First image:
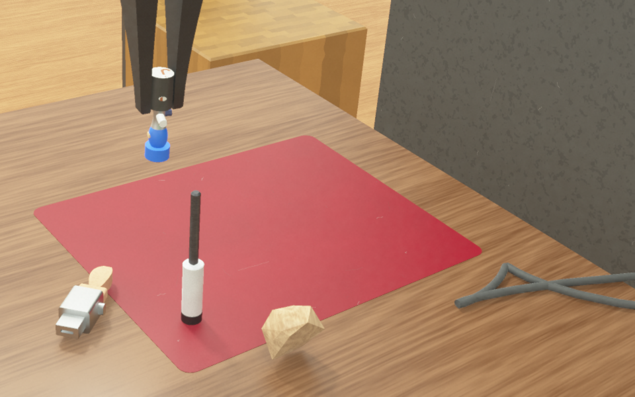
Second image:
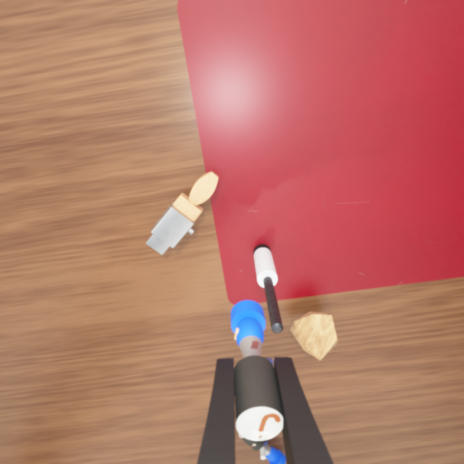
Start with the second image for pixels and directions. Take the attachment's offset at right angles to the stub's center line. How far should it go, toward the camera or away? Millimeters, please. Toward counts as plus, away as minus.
-24.5 mm
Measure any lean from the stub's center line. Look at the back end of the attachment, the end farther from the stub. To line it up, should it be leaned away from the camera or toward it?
Toward it
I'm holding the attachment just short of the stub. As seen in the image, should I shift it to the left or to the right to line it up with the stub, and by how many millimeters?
To the right, 13.9 mm
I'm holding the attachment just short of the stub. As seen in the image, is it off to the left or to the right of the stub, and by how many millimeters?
To the left, 13.9 mm
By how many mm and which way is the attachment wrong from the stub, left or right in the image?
13.9 mm left
